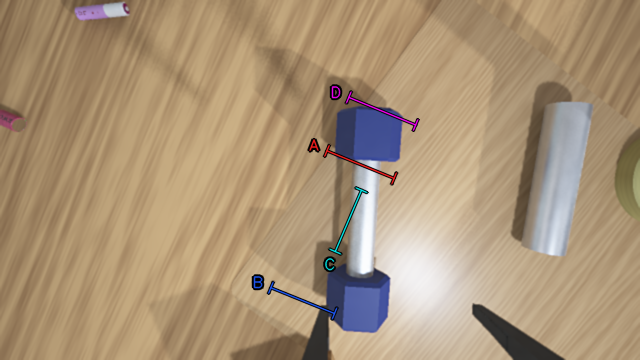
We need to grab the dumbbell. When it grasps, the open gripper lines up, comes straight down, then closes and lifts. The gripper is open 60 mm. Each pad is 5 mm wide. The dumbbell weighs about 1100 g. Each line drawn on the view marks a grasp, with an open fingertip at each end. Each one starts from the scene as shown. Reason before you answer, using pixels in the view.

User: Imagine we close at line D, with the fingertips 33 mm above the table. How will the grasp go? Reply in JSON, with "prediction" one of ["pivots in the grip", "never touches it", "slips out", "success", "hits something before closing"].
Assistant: Open fingertips: (348, 97) and (415, 124)
Way in: clear.
The fingers overlap it by 15 mm from their tips.
They meet a corner or a slope.
That's too steep for friction to hold.
Answer: {"prediction": "slips out"}

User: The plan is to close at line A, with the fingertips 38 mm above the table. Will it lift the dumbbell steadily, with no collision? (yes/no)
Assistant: Open fingertips: (326, 150) and (394, 178)
Way in: clear.
The fingers overlap it by 8 mm from their tips.
They only catch its edge, so the first finger pushes it aside.
Answer: no
